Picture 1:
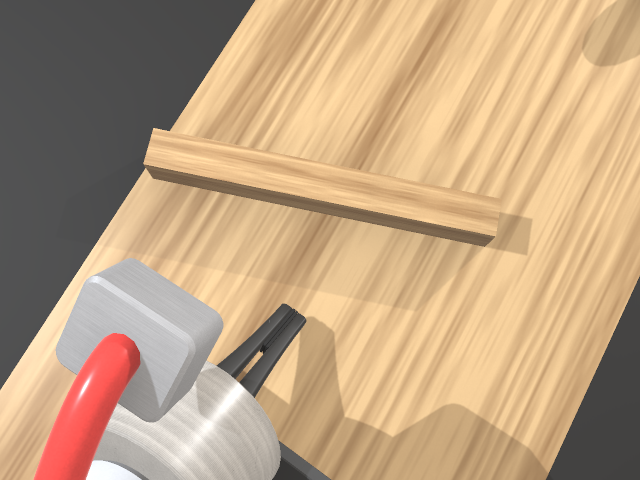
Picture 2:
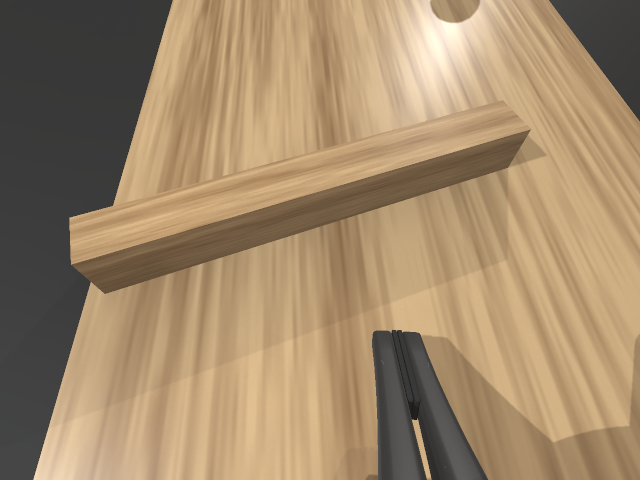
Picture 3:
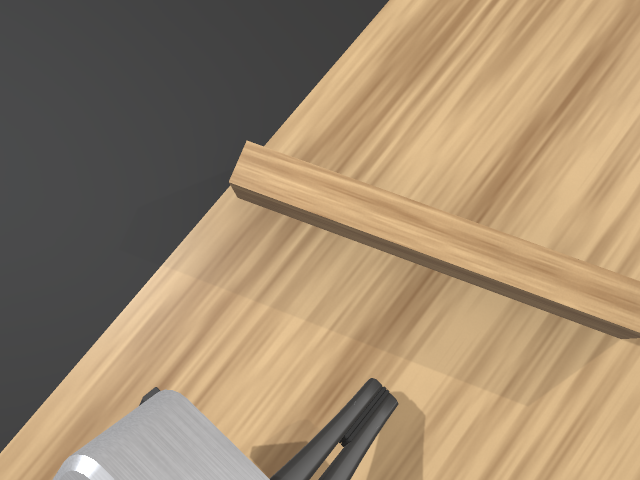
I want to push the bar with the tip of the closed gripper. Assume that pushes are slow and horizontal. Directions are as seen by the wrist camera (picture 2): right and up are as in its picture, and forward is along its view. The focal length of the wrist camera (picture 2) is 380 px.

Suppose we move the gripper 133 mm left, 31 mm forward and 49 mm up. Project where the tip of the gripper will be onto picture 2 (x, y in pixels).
(46, 193)

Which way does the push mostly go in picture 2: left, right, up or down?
left

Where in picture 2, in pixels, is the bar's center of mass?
(319, 189)

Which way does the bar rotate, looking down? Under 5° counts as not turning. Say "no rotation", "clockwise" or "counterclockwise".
clockwise
